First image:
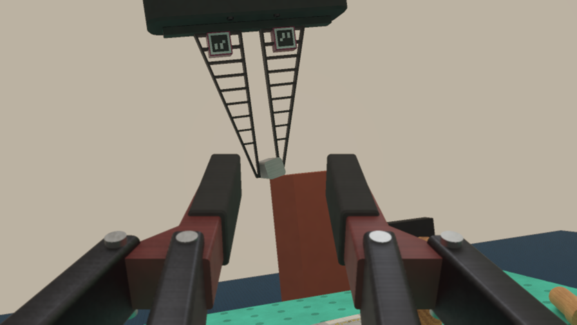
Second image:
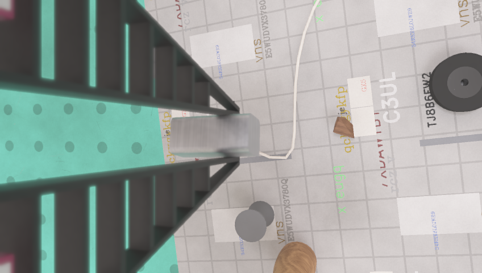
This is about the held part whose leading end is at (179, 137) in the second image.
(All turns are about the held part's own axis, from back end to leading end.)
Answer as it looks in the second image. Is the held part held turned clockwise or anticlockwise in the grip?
clockwise
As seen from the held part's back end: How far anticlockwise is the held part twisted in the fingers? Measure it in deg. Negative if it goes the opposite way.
-11
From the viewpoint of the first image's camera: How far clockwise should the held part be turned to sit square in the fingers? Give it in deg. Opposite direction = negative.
11
